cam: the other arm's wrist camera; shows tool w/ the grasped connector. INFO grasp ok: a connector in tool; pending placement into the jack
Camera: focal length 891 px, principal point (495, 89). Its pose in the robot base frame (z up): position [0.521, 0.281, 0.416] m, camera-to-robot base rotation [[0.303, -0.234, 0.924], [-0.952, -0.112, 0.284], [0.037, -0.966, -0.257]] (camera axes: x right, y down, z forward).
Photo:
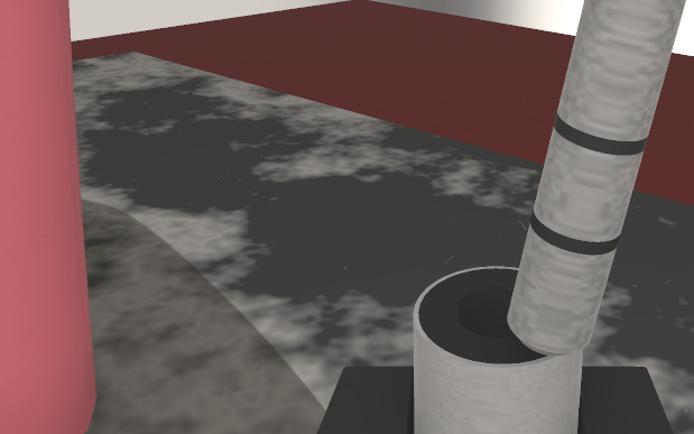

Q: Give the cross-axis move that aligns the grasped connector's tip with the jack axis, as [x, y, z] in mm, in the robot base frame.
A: [3.3, 4.7, 0.4]
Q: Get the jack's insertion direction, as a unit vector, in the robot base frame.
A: [0.10, 0.02, -0.99]
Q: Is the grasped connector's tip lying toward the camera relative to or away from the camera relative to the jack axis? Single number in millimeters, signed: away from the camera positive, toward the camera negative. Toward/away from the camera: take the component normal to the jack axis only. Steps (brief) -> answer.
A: Tip at (546, 337), jack at (499, 312)
Gap along the axis ≈ 1.1 mm
Pushed straight in, it lands at (545, 349)
Its miss has a component of 34.3 px toward the camera
Scale that way ≈ 7.83 px/mm
Offset = 34.3 / 7.83 = 4.4 mm
Answer: -4.4
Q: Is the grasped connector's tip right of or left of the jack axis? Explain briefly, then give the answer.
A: Tip at (546, 337), jack at (499, 312)
Gap along the axis ≈ 1.1 mm
Pushed straight in, it lands at (545, 349)
Its miss has a component of 47.8 px right
Scale that way ≈ 12.98 px/mm
Offset = 47.8 / 12.98 = 3.7 mm
Answer: Right
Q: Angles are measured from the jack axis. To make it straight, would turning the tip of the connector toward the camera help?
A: No
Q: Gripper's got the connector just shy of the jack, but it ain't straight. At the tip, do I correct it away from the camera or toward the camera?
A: Away
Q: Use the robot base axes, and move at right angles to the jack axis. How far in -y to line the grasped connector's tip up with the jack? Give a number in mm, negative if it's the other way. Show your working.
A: Move right ≈ -3.7 mm, along [0.25, -0.97, 0.01]
Move away from the camera ≈ 4.4 mm, along [0.96, 0.25, 0.10]
y: -3.7 × -0.97 + 4.4 × 0.25 = 4.7 mm
Answer: -4.7
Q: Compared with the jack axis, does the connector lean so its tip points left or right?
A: Left
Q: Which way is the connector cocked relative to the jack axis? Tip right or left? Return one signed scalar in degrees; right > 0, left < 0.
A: -10
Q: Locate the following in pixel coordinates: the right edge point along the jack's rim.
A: (542, 314)
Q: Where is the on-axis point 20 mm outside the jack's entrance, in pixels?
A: (506, 75)
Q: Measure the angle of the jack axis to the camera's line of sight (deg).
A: 55 degrees
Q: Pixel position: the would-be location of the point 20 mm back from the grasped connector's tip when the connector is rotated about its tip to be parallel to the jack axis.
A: (560, 84)
